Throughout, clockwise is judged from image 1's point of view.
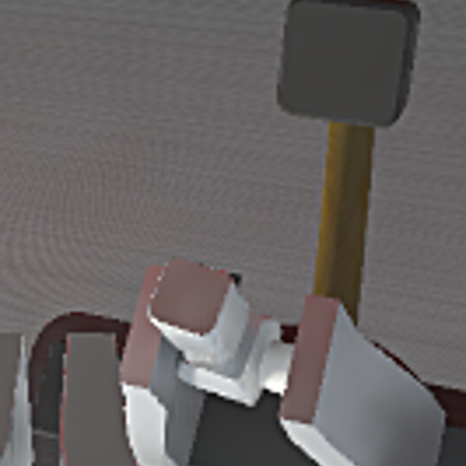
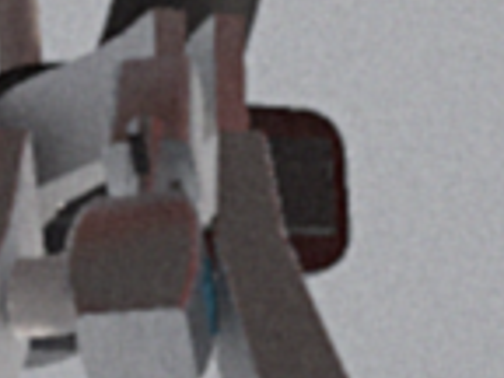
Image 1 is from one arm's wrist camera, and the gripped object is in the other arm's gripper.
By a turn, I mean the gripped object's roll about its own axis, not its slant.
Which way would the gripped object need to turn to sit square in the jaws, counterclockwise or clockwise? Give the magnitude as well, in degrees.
7° counterclockwise
